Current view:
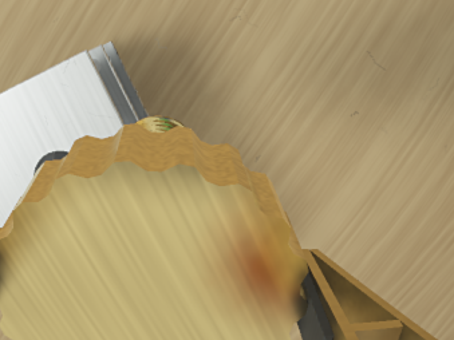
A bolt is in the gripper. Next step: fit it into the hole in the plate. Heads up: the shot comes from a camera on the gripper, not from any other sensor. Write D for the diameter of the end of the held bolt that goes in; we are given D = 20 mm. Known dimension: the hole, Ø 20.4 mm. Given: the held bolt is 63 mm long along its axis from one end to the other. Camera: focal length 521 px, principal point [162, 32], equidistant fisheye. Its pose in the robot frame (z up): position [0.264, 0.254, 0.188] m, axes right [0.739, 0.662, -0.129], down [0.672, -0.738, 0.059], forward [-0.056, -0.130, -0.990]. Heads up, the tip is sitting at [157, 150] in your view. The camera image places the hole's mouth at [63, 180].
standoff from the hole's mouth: 24.0 mm
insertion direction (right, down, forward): [0.13, -0.06, 0.99]

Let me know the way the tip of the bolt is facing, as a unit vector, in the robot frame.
[-0.14, 0.00, -0.99]

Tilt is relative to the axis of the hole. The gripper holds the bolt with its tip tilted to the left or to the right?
The tip is tilted to the left.

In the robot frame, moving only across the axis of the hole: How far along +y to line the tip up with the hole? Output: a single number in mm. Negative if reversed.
-36.8
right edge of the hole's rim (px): [93, 183]
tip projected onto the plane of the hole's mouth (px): [168, 128]
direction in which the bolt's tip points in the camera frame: [0.02, -0.15, 0.99]

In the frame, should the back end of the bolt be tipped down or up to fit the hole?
up

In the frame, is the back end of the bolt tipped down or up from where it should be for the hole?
down

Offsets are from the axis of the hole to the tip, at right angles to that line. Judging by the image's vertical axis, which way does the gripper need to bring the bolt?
Down

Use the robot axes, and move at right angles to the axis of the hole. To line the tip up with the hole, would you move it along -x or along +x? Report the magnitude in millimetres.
12.6 mm -x

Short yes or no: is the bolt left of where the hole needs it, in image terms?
No

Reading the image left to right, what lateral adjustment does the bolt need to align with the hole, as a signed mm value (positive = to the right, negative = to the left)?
-34.0 mm

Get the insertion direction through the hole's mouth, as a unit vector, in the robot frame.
[0.00, 0.00, -1.00]
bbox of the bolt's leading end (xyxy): [122, 117, 193, 182]
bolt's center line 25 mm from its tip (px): [154, 194]
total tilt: 8°
